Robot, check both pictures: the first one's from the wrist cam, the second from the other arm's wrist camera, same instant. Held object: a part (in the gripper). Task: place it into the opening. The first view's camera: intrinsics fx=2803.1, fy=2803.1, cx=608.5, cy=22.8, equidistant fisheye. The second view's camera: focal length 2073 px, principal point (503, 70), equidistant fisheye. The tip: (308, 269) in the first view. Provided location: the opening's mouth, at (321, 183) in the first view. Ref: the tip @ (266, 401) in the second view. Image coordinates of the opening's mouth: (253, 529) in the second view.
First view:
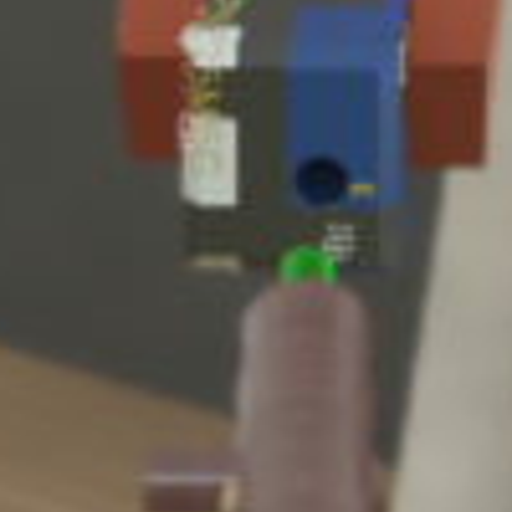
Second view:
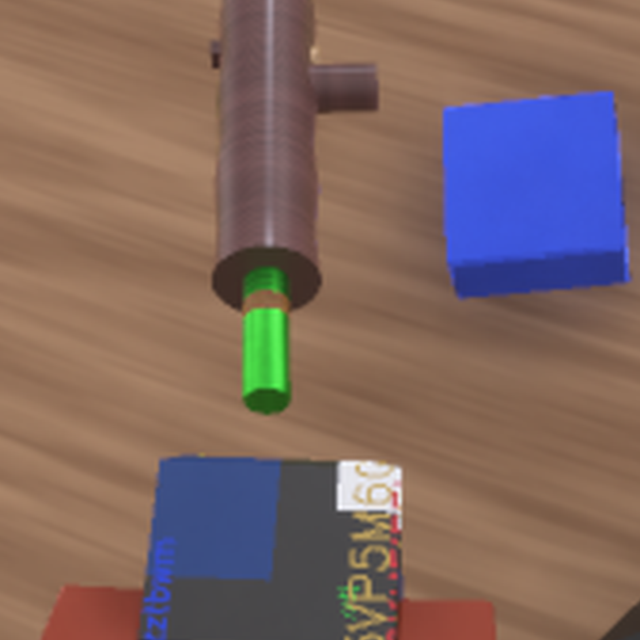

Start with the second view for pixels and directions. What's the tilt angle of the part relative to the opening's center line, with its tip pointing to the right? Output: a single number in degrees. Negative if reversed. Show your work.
Tip at (266, 401)
30 mm back along its center line: (266, 124)
If it were straight, that would be at (293, 125)
The difference has a component of 26.7 px to the left
At about 11.26 px/mm, that's 26.7 / 11.26 = 2.4 mm
Its tail end leans asin(2.4 / 30) = 5° that way, so its tip points to the right
Answer: 5
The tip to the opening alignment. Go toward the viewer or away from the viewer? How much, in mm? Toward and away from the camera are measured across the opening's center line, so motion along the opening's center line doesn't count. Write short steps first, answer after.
The second view: tip at (266, 401), opening at (253, 529)
The first view: tip at (308, 269), opening at (321, 183)
Let g be the gap along the axis, d the offset away from the second view's camera, and s the offset to the right in the second view
s ≈ 0.1 mm
In the second view it looks 10.2 mm out along the axis: 0.85 g - 0.53 d = 10.2
In the first view it looks 6.5 mm out along the axis: 0.38 g + 0.88 d + 0.29 s = 6.5
Solving: g = 13.1 mm, d = 1.7 mm
Answer: Toward, 1.7 mm
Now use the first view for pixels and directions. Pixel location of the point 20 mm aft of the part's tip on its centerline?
(305, 385)
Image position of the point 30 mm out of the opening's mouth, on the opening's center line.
(285, 343)
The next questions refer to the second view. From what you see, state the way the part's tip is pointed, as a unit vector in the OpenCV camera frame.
[0.08, 0.71, -0.70]
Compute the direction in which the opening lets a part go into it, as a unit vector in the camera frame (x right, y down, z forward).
[0.00, 0.71, -0.71]
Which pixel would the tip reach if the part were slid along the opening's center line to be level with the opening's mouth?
(254, 541)
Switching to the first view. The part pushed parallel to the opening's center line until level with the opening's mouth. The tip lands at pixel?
(322, 203)
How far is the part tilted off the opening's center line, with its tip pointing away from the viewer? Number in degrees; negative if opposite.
1
